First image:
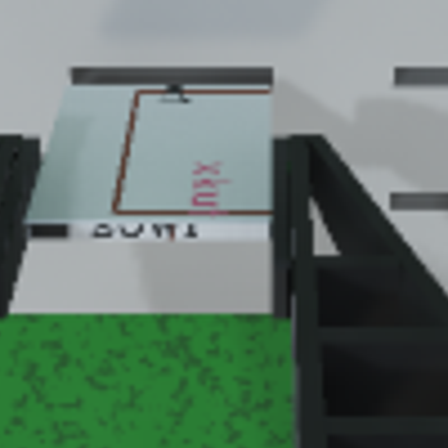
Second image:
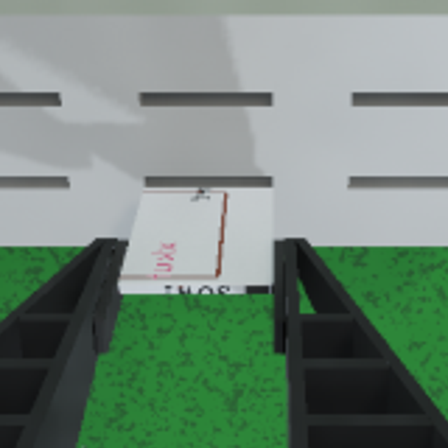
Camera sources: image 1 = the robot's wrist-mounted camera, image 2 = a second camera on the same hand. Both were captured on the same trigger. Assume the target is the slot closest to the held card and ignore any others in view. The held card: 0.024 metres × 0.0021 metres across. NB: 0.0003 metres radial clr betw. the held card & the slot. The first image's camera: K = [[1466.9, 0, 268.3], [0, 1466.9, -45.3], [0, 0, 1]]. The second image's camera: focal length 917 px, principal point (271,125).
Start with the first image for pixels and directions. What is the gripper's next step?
It's lined up and straight, so push it straight in.
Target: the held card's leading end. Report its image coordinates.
(168,91)
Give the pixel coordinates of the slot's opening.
(172,76)
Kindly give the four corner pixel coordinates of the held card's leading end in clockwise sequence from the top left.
(66,83), (269,83), (269,99), (67,99)
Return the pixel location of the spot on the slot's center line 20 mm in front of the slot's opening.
(160,154)
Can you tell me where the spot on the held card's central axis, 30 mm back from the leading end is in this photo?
(149,221)
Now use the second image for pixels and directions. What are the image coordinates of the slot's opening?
(208,182)
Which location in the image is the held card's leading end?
(208,191)
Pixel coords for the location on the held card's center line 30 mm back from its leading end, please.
(196,282)
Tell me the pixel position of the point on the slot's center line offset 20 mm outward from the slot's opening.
(201,236)
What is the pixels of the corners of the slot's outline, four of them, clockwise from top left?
(143,175), (272,175), (272,188), (144,188)
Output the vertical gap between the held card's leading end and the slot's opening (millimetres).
4.0 mm
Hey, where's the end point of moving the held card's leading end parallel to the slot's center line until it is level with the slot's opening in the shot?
(209,181)
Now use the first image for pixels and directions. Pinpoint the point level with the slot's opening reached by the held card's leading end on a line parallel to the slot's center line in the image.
(170,77)
